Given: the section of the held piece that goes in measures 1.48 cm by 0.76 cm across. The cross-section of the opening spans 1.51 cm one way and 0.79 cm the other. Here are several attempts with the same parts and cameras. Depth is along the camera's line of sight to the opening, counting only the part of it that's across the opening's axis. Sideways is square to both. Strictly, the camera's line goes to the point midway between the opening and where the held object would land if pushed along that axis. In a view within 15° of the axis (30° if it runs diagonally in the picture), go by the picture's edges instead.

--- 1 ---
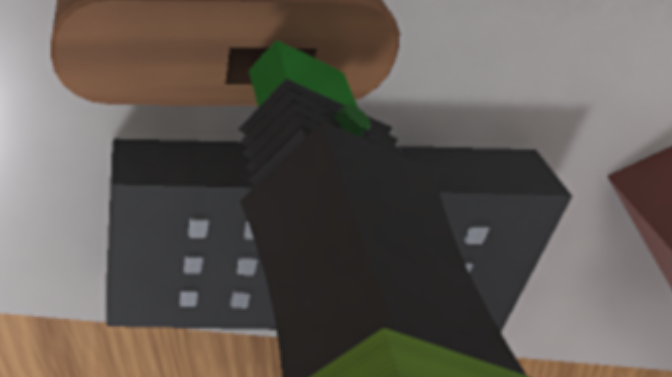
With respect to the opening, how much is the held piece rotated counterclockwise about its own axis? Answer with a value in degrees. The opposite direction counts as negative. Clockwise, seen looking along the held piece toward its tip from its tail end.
-29

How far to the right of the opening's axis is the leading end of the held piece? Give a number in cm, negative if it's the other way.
0.39
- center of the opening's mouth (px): (270, 66)
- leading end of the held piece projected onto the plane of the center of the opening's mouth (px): (294, 66)
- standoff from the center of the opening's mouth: 0.09 cm

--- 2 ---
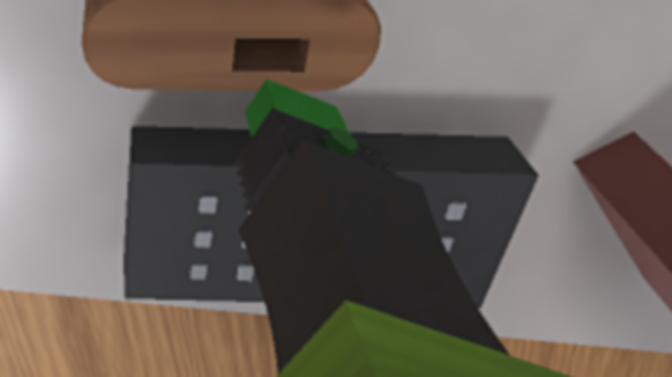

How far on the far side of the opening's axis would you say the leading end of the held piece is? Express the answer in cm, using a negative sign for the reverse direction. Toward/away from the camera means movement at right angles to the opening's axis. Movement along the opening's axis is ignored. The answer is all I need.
0.00

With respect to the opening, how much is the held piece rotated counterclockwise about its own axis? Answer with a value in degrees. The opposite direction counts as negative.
-24

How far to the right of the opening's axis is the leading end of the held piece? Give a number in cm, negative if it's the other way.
0.00
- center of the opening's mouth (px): (270, 55)
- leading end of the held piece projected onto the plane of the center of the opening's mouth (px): (270, 55)
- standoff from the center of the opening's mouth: 1.81 cm

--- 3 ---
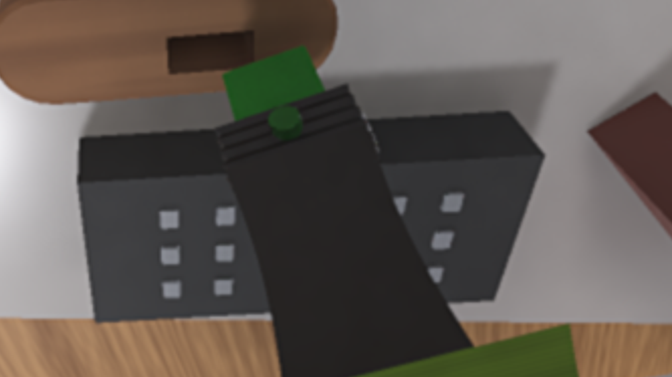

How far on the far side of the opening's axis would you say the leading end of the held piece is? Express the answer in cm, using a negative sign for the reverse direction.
0.63

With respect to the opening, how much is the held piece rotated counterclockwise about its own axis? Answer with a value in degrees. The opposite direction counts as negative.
18

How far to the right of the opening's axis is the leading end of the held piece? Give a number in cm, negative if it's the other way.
0.84
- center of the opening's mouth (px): (210, 52)
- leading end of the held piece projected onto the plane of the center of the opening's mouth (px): (265, 67)
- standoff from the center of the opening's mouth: 0.21 cm

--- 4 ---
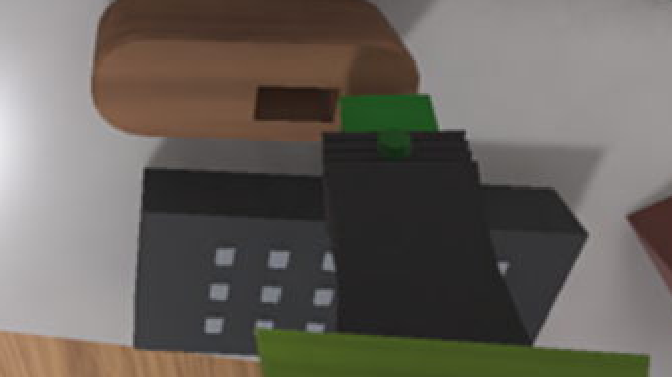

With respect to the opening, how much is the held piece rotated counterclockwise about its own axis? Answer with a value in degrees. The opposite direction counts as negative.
12

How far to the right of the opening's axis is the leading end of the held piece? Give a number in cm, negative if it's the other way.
1.37
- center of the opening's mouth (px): (296, 104)
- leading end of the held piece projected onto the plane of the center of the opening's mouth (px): (376, 97)
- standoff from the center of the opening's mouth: 0.44 cm

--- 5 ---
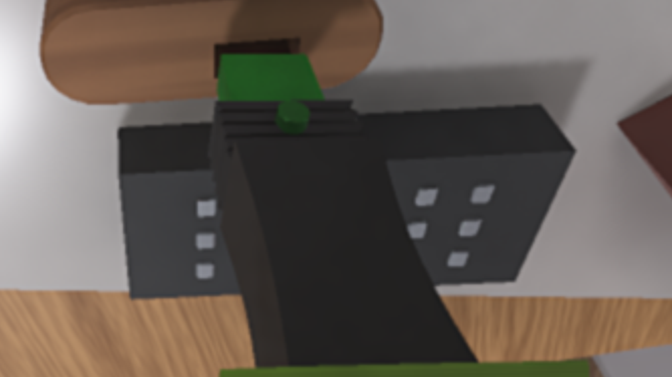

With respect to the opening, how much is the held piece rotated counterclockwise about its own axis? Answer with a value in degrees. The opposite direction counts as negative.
-6

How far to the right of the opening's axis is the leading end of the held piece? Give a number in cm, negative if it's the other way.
0.01
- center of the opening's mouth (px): (256, 58)
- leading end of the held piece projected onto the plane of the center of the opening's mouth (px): (256, 58)
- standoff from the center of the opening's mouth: 0.34 cm

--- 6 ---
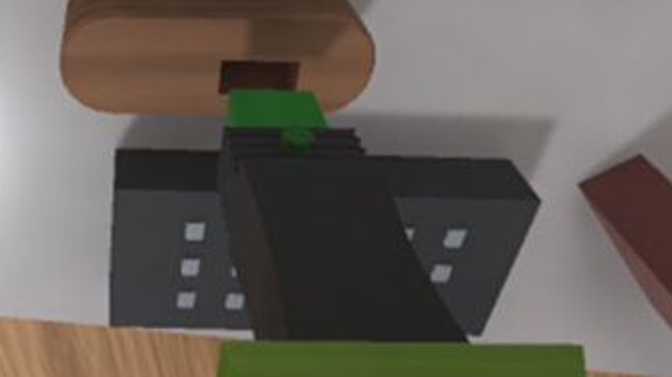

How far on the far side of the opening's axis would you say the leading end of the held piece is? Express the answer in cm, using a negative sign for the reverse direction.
0.00

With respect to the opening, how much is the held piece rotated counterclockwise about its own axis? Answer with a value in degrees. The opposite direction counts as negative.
0

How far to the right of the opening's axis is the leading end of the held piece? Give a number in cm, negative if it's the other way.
0.00
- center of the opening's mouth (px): (258, 78)
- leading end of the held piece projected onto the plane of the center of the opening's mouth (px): (258, 78)
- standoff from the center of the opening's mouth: 0.94 cm
